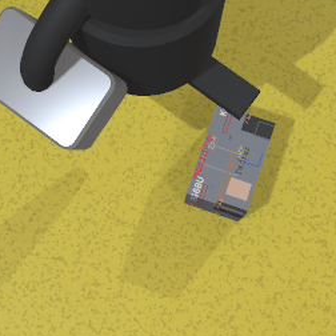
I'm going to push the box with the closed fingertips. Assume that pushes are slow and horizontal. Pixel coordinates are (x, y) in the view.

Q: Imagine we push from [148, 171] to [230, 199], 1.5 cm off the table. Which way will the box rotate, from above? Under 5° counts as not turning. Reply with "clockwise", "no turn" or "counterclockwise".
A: counterclockwise
